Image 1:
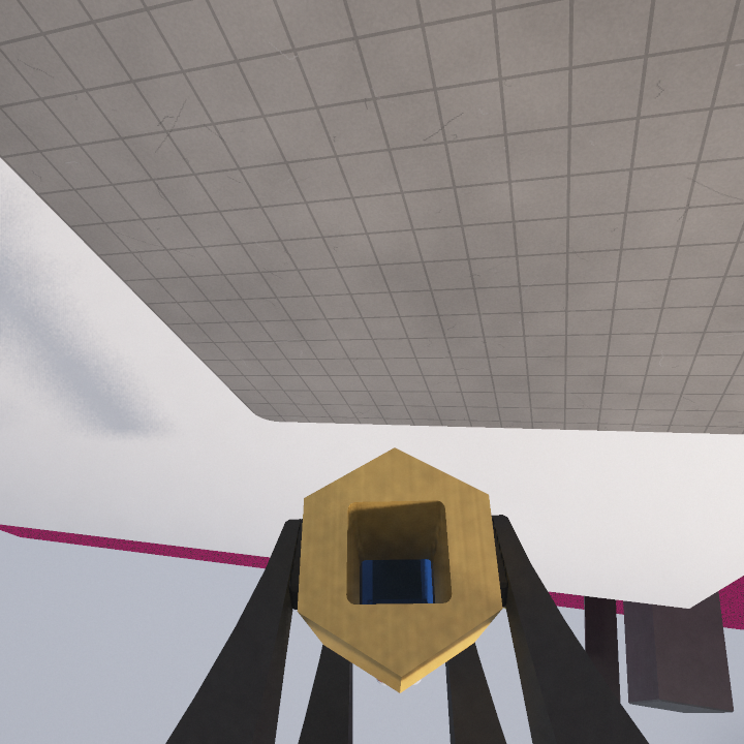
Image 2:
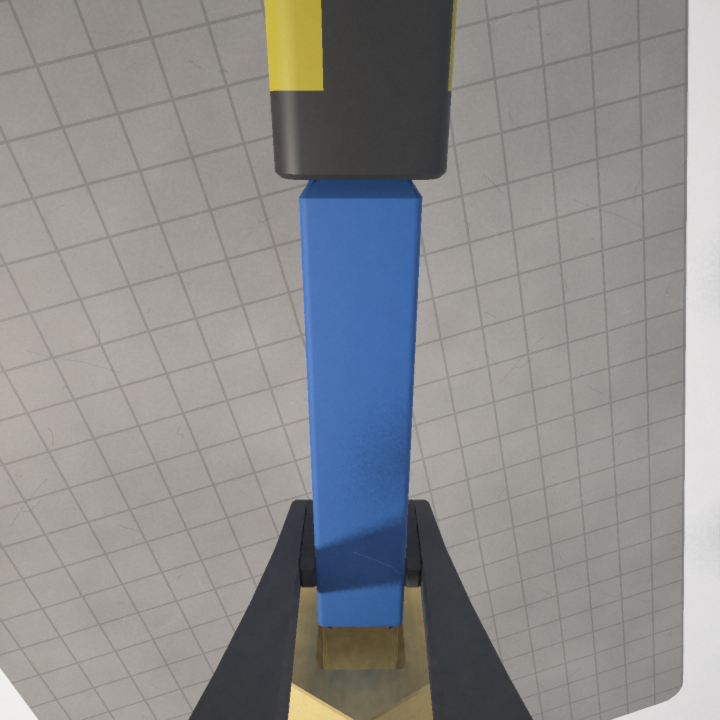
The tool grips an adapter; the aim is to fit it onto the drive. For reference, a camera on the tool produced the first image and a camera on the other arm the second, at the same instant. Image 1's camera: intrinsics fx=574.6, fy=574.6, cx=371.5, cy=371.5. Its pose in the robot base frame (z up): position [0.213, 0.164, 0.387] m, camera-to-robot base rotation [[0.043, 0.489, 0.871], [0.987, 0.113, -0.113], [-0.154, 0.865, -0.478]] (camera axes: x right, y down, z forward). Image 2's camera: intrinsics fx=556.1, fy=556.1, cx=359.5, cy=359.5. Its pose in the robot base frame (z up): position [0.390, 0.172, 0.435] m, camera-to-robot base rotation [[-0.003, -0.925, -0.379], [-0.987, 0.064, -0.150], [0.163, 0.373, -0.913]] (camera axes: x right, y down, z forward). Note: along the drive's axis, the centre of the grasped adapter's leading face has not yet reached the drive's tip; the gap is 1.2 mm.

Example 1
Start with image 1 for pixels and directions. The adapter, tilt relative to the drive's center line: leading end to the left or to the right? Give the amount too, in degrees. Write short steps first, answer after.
Leading end at (397, 598)
30 mm back along its center line: (397, 551)
If it were straight, that would be at (396, 551)
The difference has a component of 1.4 px to the right
At about 7.71 px/mm, that's 1.4 / 7.71 = 0.2 mm
Its rear end leans asin(0.2 / 30) = 0° that way
=> 0°
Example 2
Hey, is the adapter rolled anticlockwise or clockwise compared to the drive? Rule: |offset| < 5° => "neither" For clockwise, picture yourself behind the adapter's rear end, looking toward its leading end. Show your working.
Across its leading end, its midline runs from (325, 599) to (469, 597)
Matched to the drive, that would run from (325, 599) to (469, 597)
So it's rolled about 0°
=> neither
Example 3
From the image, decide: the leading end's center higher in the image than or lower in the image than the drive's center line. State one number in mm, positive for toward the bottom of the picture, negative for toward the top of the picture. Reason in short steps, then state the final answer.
Leading end at (397, 598), drive at (396, 573)
Gap along the axis ≈ 1.2 mm
Pushed straight on, it lands at (397, 599)
Its miss has a component of 25.8 px toward the bottom of the picture
Scale that way ≈ 5.88 px/mm
Offset = 25.8 / 5.88 = 4.4 mm
=> 4.4
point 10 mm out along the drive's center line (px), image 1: (396, 559)
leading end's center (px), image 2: (360, 629)
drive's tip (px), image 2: (360, 601)
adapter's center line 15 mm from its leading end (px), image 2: (360, 693)
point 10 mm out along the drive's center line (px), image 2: (360, 644)
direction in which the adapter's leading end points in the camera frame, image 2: [0.01, -0.90, -0.43]
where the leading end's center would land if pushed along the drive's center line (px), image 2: (360, 624)
